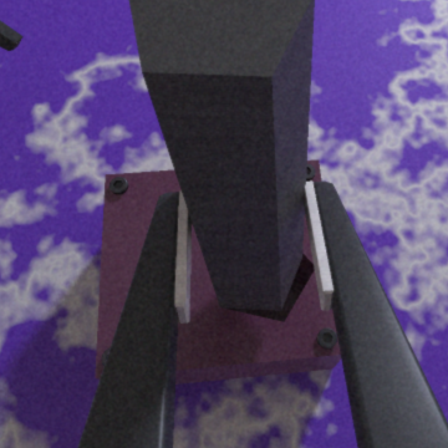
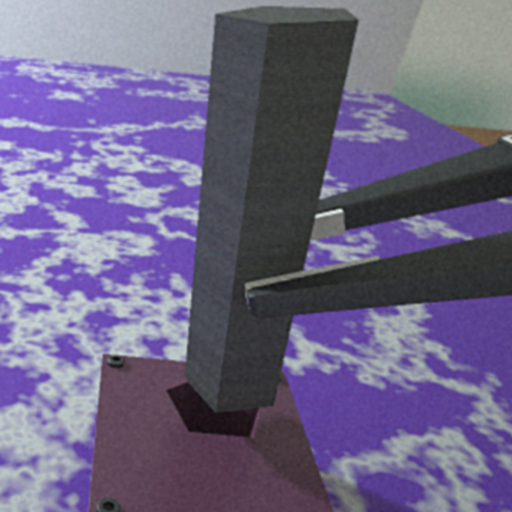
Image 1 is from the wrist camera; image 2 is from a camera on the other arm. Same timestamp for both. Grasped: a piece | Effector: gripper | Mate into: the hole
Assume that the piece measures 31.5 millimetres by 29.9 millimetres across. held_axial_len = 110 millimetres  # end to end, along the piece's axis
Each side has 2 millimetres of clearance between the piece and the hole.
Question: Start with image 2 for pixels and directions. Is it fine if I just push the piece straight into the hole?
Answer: Not yet. Swing the piece's back end 5 degrees to the right and 3 degrees away from the viewer, pivoting on its tip. Roll it 10 degrees clockwise, as seen from its back end. Shift the piece 3.5 mm to the left and 2.1 mm away from the viewer. Then slide it straight in.
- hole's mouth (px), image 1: (262, 271)
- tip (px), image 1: (254, 269)
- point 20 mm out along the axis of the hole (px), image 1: (262, 254)
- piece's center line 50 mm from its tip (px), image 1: (243, 194)
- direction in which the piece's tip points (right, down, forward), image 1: [0.01, 0.52, 0.85]
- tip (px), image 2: (232, 382)
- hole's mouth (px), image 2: (215, 405)
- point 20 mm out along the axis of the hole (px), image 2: (227, 361)
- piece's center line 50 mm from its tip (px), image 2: (252, 252)
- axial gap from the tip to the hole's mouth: 13.3 mm
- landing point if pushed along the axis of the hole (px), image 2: (224, 411)
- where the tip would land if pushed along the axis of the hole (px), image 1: (254, 280)
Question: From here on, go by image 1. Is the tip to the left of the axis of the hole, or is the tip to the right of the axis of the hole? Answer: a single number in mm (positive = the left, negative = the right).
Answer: +2.9
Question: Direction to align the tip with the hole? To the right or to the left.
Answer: right
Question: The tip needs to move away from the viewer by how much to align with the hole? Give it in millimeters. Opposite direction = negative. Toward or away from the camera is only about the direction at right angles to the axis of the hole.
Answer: +2.8
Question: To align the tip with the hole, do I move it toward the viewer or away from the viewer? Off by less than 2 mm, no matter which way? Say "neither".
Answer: away
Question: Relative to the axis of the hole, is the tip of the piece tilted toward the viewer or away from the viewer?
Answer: toward
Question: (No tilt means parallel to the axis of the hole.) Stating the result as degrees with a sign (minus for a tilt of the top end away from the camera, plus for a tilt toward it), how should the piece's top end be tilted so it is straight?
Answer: +6°
